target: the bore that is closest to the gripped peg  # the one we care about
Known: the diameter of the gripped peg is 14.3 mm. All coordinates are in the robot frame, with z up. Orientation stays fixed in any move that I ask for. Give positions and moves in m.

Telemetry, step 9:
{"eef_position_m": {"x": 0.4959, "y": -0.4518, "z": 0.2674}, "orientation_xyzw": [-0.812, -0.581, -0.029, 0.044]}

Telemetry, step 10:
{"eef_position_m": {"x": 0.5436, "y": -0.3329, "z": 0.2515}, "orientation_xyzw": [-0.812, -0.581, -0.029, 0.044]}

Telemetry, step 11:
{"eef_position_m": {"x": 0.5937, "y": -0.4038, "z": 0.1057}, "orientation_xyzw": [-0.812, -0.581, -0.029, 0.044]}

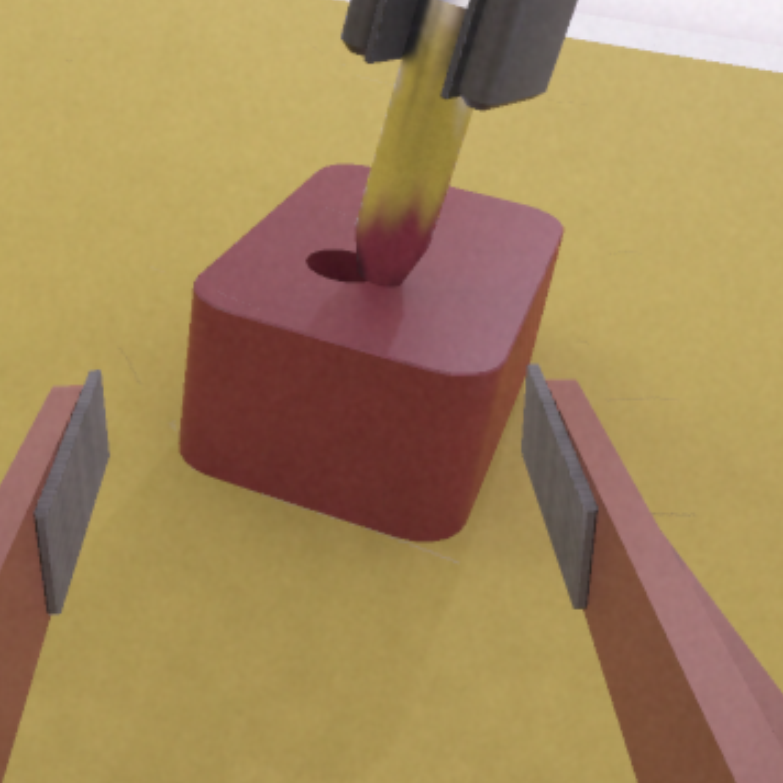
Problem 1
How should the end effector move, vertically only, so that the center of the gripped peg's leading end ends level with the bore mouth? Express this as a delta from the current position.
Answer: {"x": 0.0000, "y": 0.0000, "z": -0.0006}
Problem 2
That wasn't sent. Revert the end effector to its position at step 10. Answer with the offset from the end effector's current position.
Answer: {"x": -0.0501, "y": 0.0709, "z": 0.1458}
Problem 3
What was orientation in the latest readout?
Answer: [-0.812, -0.581, -0.029, 0.044]
